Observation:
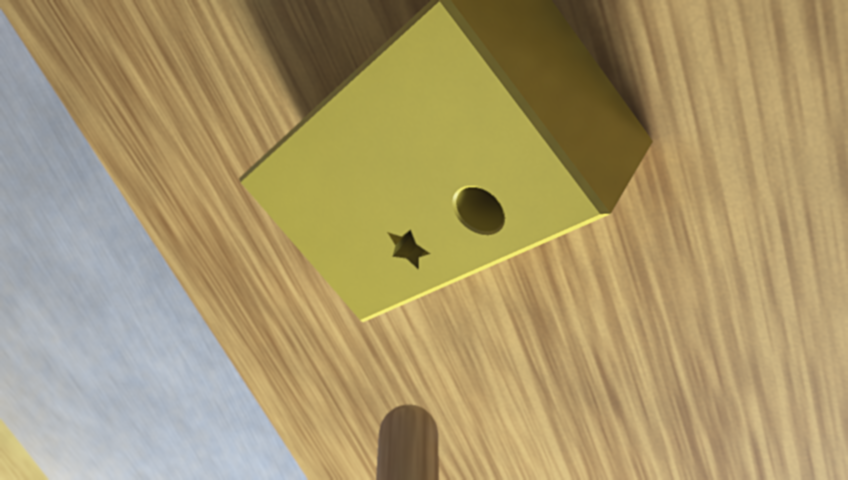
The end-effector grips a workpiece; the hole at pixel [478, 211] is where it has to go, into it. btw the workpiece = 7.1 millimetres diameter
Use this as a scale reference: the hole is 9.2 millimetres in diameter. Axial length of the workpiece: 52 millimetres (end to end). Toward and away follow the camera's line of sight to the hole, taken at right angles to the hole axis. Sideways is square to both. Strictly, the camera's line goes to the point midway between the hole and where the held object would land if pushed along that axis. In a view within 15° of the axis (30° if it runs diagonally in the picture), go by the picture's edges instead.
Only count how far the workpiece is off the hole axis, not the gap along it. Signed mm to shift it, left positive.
9.3 mm
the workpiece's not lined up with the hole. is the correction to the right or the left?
to the left
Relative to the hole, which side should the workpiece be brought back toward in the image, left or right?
Left
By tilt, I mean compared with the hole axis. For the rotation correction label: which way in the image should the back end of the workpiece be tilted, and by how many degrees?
Left, 27°
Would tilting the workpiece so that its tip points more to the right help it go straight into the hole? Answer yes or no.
yes
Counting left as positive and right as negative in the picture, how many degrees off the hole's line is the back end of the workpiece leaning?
-27°
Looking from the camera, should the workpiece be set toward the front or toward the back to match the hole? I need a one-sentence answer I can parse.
It should be set toward the back.
